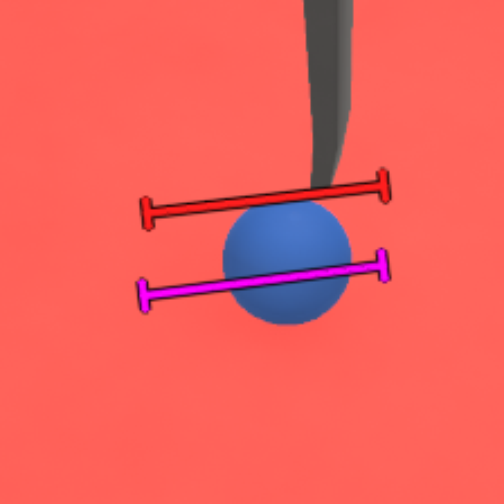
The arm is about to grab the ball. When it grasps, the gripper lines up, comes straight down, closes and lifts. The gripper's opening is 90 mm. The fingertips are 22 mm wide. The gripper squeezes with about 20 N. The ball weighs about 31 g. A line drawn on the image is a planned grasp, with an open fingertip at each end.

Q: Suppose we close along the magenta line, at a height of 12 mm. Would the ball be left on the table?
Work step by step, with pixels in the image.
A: Open fingertips: (143, 295) and (383, 265)
Way in: clear.
The fingers overlap it by 35 mm from their tips.
Width at the pads: 46 mm
Once gripped, the pads press on it head-on.
Weight: about 31 g
Center of mass: (287, 260), 2 mm horizontally from the middle of where it's gripped
The pads can hold that.
Answer: No
